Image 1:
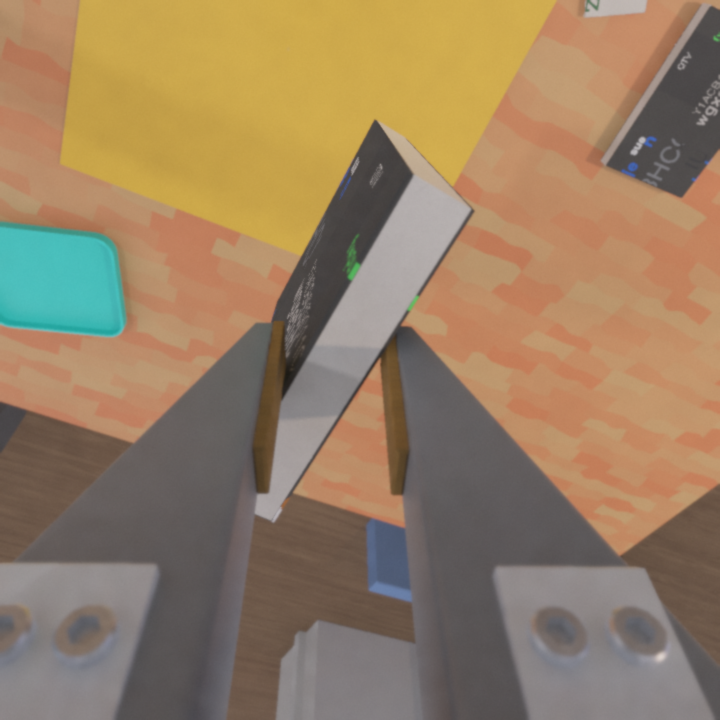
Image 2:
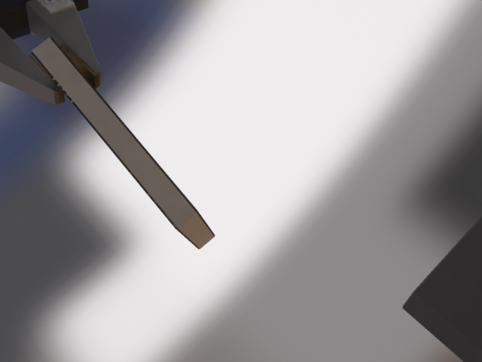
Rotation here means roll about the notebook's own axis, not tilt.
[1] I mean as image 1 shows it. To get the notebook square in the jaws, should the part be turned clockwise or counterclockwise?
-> counterclockwise
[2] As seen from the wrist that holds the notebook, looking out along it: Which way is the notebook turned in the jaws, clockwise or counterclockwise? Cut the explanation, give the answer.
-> clockwise
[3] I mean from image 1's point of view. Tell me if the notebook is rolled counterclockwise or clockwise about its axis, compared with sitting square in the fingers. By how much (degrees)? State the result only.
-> 27° clockwise
